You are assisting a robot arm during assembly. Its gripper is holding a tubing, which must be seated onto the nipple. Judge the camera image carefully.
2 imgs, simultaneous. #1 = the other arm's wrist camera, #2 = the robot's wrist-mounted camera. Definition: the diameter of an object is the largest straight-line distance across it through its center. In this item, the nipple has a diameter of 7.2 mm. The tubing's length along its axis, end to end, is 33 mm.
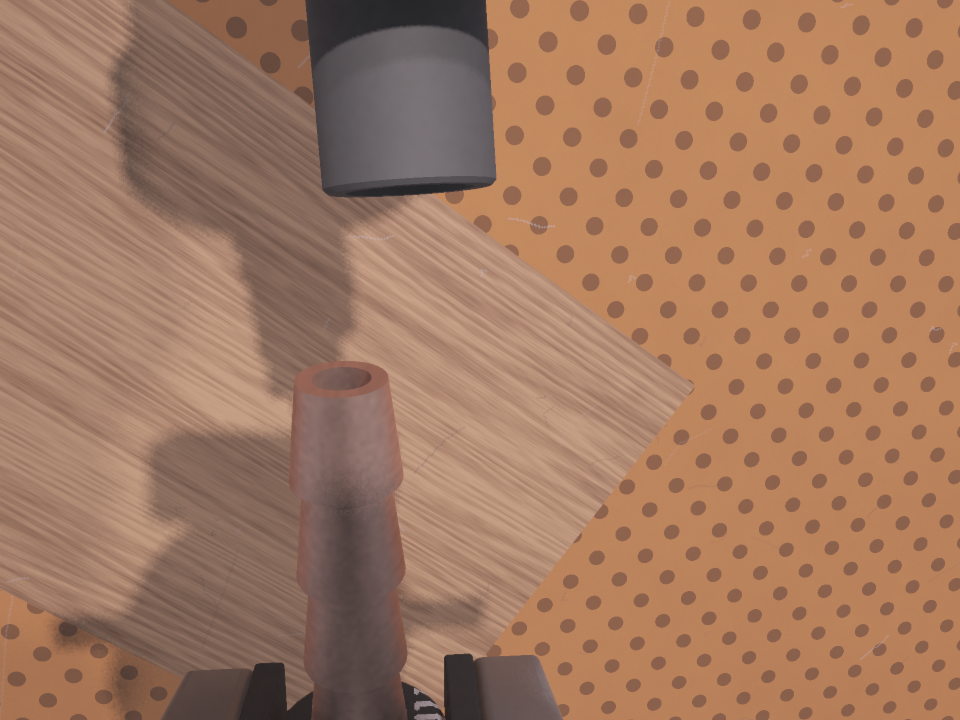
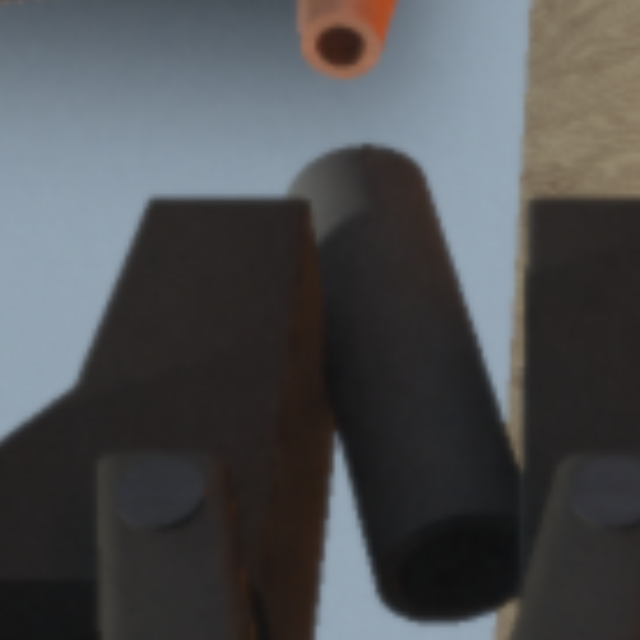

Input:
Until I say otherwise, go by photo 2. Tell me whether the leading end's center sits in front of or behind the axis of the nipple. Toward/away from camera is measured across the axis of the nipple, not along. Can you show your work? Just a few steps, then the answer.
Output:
Photo 2: leading end at (356, 199), nipple at (340, 46)
Photo 1: leading end at (410, 190), nipple at (341, 378)
Let g be the gap along the axis, d the offset away from photo 2's camera, and s the offset to the right in photo 2
s ≈ 2.3 mm
In photo 2 it looks 10.1 mm out along the axis: 0.61 g + 0.79 d - 0.01 s = 10.1
In photo 1 it looks 10.8 mm out along the axis: 0.92 g + 0.39 s = 10.8
Solving: g = 10.8 mm, d = 4.5 mm
Final answer: Behind
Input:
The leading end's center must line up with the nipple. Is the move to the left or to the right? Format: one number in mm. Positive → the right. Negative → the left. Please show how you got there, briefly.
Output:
Leading end at (356, 199), nipple at (340, 46)
Gap along the axis ≈ 10.7 mm
Pushed straight on, it lands at (366, 100)
Its miss has a component of 31.8 px to the right
Scale that way ≈ 14.1 px/mm
Offset = 31.8 / 14.1 = 2.3 mm
Final answer: -2.3
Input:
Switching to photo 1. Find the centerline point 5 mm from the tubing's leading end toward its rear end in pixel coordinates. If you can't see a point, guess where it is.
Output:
(403, 101)
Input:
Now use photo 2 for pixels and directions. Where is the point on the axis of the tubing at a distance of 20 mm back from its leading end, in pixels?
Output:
(414, 407)
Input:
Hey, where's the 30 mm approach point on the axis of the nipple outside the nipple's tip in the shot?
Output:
(303, 350)
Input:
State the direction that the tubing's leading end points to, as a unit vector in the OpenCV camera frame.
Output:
[-0.25, -0.72, 0.65]
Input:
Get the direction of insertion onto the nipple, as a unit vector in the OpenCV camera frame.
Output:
[0.00, -0.74, 0.68]
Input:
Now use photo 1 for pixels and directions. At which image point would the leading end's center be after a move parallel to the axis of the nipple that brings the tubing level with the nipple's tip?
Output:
(413, 360)
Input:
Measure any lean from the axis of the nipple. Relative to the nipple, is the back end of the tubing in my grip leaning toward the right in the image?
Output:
No
